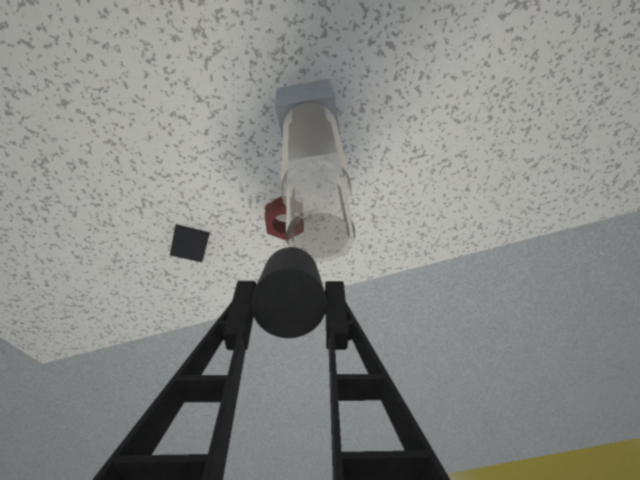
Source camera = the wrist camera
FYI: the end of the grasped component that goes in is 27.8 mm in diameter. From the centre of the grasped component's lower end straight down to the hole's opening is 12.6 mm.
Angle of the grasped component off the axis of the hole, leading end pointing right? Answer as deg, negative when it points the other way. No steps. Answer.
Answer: 0
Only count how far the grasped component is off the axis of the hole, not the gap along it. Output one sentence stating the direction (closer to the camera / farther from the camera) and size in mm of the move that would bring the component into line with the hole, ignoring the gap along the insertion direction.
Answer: Move it 11 mm closer to the camera.
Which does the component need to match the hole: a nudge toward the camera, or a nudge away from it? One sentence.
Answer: It needs a nudge toward the camera.
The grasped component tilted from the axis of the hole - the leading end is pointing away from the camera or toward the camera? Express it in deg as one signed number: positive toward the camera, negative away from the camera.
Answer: -25
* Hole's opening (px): (321, 236)
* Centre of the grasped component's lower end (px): (291, 272)
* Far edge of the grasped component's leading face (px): (292, 296)
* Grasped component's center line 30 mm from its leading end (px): (289, 298)
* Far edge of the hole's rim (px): (321, 257)
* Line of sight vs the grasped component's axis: 20 deg
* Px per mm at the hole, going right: 2.0
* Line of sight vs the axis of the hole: 40 deg
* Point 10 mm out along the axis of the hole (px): (322, 249)
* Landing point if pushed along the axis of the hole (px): (291, 254)
